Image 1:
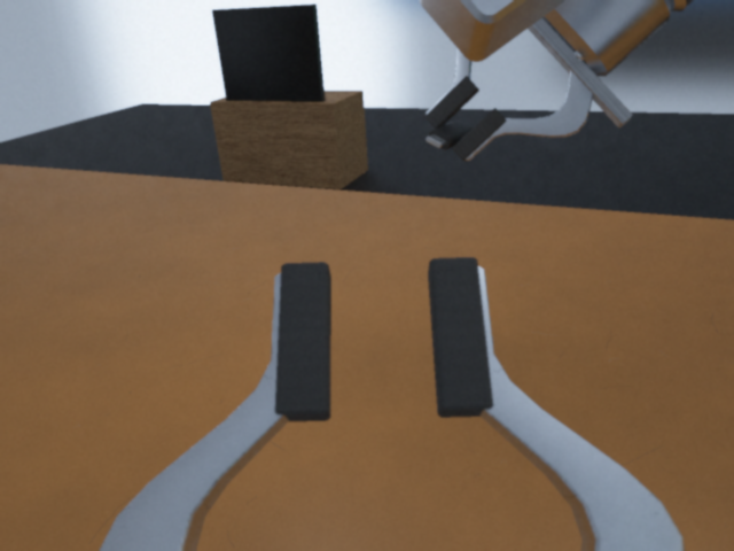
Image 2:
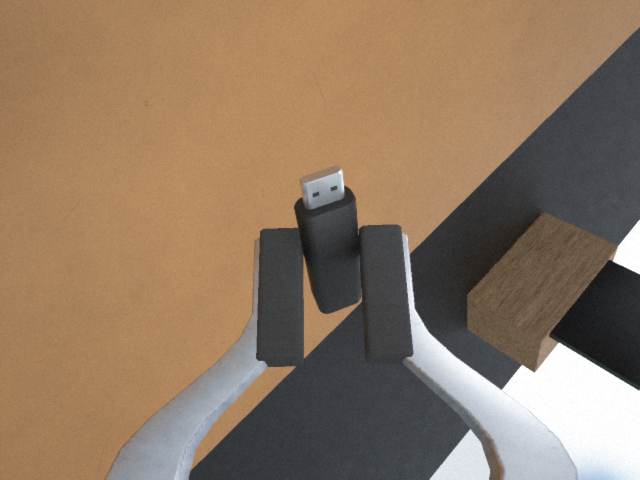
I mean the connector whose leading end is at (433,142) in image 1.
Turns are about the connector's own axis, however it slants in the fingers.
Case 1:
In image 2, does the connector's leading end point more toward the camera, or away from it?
toward
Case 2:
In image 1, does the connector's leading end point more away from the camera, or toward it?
toward
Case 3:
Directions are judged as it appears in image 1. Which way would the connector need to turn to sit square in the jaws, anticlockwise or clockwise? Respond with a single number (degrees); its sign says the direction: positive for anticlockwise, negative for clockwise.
-20
